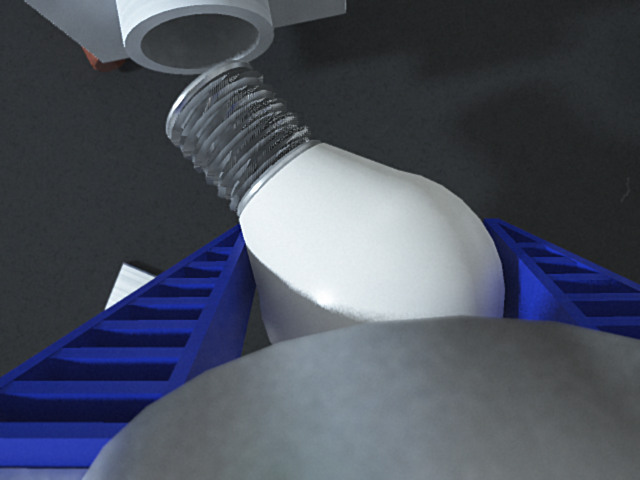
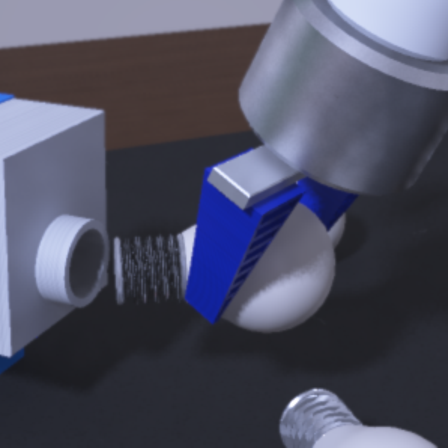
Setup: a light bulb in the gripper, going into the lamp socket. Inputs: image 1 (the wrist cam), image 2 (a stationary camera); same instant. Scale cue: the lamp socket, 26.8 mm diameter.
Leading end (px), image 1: [208, 100]
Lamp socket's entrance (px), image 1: [201, 44]
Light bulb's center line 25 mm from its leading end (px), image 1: [280, 180]
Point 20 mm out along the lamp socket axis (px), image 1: [217, 129]
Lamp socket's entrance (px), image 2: [87, 263]
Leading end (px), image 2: [115, 271]
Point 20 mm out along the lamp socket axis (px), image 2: [133, 272]
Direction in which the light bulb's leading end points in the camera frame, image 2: [-1.00, 0.05, -0.09]
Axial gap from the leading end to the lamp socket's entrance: 12.8 mm
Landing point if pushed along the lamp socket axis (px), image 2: [86, 265]
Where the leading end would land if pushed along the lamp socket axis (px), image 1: [198, 46]

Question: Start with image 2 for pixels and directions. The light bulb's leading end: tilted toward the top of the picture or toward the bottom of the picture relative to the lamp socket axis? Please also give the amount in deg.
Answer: Down, 15°

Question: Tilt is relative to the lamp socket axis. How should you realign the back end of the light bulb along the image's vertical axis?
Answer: Tilt it down

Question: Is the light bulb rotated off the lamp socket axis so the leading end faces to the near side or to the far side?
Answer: Near side

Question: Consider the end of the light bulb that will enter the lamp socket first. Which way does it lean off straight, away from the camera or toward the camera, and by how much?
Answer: Toward the camera, 28°

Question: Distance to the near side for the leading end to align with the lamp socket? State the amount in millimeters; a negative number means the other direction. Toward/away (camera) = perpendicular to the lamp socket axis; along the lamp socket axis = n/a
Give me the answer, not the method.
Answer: -0.6
